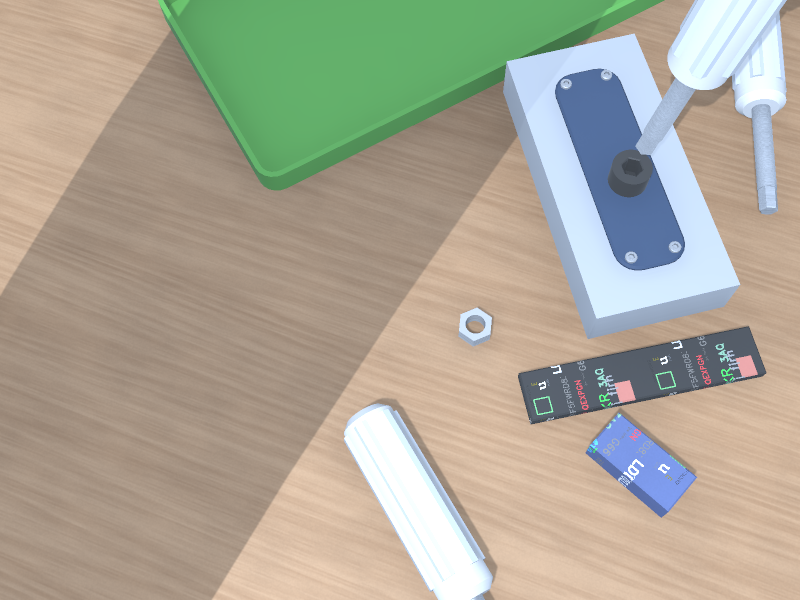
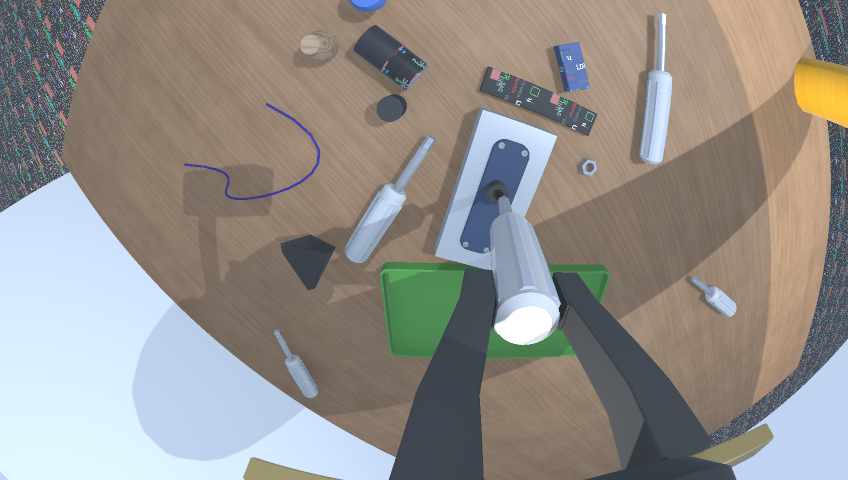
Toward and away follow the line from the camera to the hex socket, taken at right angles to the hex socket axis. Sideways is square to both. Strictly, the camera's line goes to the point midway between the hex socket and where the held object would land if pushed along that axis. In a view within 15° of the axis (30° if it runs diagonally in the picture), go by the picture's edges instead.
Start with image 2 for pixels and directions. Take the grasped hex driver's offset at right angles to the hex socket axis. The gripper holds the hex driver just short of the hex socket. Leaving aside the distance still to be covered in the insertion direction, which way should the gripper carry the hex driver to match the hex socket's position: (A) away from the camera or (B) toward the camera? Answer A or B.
A
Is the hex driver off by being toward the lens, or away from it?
Toward the lens, 2.3 mm.
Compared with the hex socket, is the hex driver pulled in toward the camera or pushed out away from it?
Pulled in
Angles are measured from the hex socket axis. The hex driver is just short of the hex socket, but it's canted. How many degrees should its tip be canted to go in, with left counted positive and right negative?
+3°
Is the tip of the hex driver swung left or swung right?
It's swung right.
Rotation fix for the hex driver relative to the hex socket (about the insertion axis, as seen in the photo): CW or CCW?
CW
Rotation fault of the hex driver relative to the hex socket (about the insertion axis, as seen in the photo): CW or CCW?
CCW
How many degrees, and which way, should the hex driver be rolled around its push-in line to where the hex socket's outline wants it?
14° clockwise.
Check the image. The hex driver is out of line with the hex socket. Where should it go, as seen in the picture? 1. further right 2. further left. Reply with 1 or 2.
2
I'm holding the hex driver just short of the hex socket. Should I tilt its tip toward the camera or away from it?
Toward the camera.
